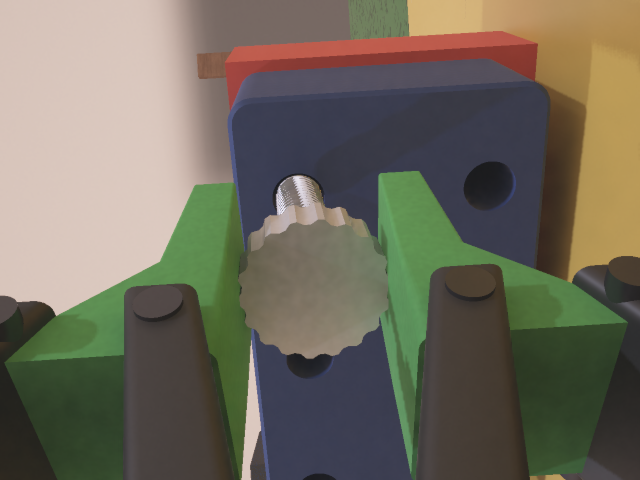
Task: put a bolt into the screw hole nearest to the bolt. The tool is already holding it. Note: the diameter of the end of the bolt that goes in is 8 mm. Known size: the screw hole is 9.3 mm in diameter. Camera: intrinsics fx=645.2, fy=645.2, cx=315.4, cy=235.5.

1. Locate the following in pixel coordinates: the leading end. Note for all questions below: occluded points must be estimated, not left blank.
(298, 195)

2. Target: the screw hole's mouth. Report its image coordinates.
(298, 198)

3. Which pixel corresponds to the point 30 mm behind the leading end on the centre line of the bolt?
(311, 270)

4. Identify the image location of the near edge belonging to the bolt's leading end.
(298, 174)

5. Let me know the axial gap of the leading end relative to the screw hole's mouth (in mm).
1 mm

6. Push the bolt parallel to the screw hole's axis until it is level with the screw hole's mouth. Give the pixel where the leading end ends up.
(298, 193)

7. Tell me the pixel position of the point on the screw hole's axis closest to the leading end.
(298, 200)

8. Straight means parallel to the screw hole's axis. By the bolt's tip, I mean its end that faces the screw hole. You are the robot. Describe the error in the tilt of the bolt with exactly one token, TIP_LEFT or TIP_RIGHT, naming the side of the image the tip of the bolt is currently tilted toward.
TIP_LEFT

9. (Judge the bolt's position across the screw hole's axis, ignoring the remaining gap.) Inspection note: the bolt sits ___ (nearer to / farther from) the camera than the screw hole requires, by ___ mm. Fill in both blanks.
Nearer to, 1 mm

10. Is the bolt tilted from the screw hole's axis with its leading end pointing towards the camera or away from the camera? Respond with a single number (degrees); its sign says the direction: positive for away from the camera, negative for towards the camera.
0.6
